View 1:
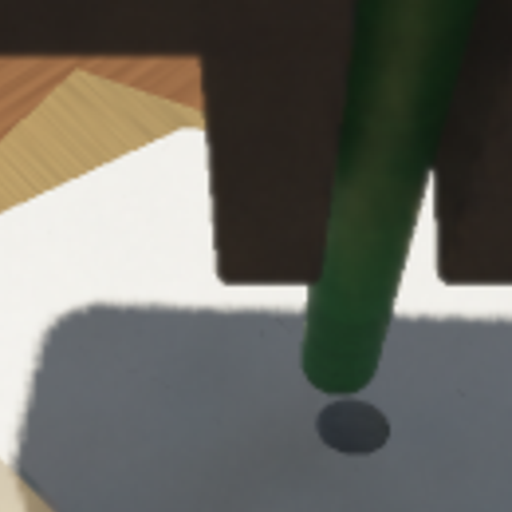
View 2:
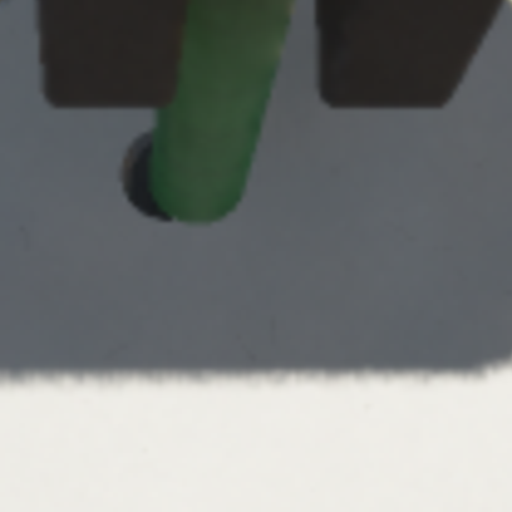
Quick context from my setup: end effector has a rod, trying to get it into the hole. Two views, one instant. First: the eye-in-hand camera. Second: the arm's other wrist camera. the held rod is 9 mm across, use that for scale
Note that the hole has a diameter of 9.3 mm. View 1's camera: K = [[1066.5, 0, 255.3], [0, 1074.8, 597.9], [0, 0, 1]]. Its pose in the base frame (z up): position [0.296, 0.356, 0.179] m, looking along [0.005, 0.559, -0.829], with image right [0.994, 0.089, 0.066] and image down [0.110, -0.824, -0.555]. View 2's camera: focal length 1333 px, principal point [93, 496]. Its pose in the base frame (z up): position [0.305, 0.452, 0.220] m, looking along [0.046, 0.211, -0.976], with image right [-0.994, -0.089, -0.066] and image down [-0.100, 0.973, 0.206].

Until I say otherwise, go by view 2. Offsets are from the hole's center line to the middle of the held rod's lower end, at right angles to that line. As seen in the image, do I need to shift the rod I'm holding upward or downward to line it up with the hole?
upward
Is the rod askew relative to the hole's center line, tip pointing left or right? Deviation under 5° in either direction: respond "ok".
ok
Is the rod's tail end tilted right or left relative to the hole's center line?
right
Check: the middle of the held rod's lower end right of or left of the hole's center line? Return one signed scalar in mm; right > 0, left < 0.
3.0
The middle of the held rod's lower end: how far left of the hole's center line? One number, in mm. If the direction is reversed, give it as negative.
-3.0
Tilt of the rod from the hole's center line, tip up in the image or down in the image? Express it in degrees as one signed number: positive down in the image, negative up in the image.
23
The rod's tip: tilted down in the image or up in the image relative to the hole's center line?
down
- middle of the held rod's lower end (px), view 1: [339, 358]
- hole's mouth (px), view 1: [352, 426]
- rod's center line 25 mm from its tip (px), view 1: [360, 248]
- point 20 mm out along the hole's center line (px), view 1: [379, 298]
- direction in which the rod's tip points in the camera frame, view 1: [0.00, 0.19, 0.98]
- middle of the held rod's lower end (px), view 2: [197, 178]
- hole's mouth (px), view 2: [166, 173]
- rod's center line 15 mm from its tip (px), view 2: [211, 101]
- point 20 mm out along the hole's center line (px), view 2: [163, 167]
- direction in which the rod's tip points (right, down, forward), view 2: [0.00, 0.19, 0.98]
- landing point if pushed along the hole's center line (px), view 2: [196, 181]
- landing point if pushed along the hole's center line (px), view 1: [328, 421]
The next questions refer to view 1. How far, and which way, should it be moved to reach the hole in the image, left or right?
3.1 mm right
